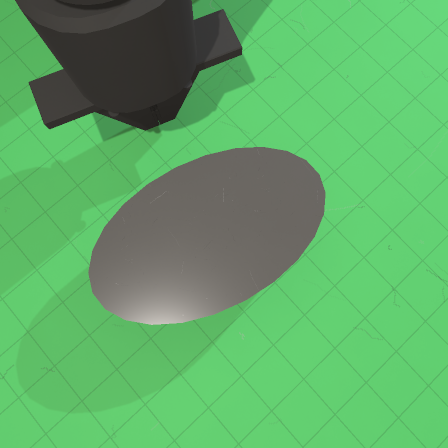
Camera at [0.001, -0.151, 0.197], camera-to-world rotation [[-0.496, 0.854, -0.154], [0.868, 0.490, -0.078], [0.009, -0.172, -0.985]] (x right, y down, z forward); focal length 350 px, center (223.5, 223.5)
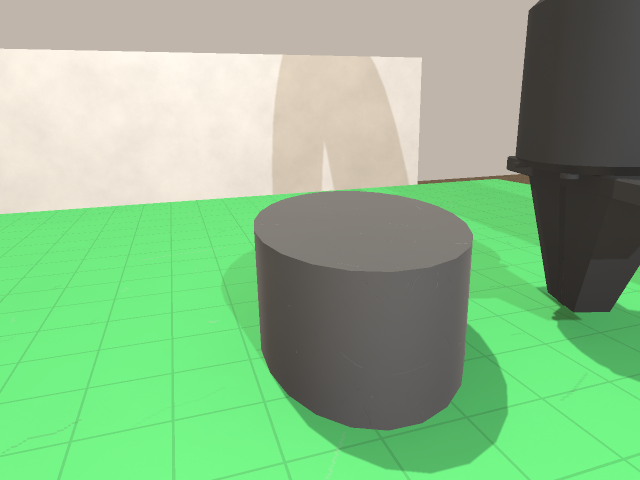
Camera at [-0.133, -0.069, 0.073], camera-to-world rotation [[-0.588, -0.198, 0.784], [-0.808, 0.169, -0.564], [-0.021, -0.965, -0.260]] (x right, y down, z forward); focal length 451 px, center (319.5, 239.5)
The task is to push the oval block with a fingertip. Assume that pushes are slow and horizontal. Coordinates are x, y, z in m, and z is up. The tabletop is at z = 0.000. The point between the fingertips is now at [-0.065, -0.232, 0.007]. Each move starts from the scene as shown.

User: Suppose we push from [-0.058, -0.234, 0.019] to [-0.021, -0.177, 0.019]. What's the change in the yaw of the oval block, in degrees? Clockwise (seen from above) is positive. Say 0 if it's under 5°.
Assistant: 0

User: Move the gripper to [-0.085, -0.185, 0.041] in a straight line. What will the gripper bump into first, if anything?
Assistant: Nothing

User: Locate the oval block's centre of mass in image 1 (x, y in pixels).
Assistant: [210, 237]

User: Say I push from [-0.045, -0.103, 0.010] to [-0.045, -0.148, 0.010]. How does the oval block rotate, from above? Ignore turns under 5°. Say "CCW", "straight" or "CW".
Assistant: CCW

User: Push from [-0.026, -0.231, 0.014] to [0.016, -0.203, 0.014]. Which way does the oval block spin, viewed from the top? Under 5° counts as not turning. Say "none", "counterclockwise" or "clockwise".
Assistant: counterclockwise
